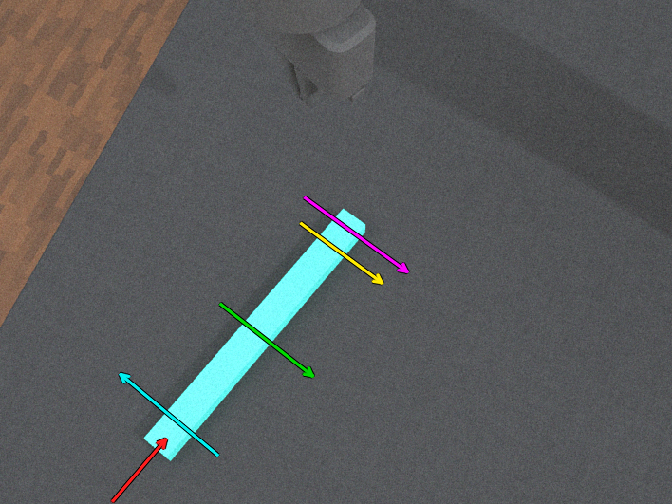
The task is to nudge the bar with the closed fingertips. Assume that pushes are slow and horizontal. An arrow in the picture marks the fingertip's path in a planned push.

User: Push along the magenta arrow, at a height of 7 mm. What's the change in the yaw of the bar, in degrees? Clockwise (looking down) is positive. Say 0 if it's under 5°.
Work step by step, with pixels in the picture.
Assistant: The push goes from (305, 197) to (406, 271).
In the picture, it goes mostly right.
The center of mass is at (260, 329).
The push's line passes above the center of mass.
Pushing right, above the center of mass, turns it clockwise.
Answer: 28
